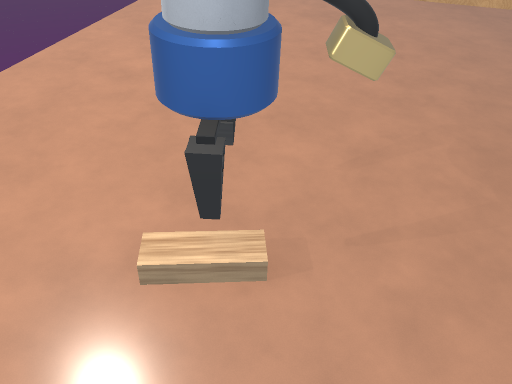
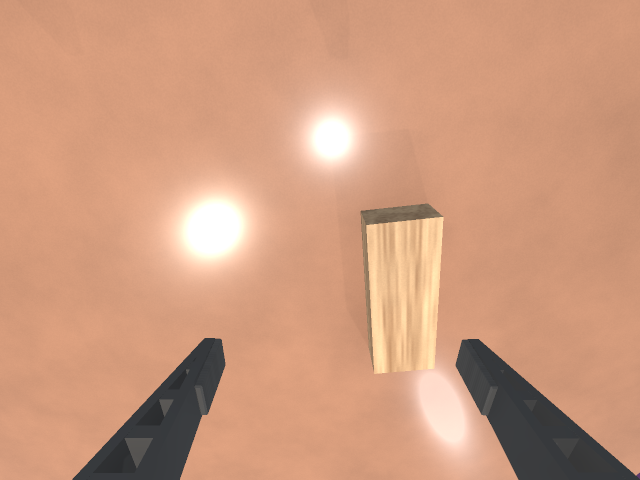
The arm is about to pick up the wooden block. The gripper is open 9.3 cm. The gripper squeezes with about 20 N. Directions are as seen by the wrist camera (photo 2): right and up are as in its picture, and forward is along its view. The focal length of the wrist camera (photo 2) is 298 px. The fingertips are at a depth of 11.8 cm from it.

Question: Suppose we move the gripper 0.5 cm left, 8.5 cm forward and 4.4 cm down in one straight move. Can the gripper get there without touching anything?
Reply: No

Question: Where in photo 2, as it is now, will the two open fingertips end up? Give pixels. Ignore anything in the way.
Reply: [257, 368] and [393, 369]

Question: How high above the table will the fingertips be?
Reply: 0.4 cm

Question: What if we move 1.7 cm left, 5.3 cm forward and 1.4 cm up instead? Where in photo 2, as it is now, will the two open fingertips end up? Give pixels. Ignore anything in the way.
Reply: [224, 292] and [385, 293]

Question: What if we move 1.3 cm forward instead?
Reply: [233, 340] and [444, 341]

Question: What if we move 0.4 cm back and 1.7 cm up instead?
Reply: [220, 311] and [463, 312]

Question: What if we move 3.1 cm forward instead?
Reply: [244, 328] and [429, 328]

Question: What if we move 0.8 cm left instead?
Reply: [203, 351] and [437, 352]

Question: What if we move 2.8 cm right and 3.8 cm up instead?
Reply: [295, 255] and [529, 256]

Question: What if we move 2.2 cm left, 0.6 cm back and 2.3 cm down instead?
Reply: [161, 418] and [407, 418]

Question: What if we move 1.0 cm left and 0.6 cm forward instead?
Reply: [205, 346] and [428, 347]
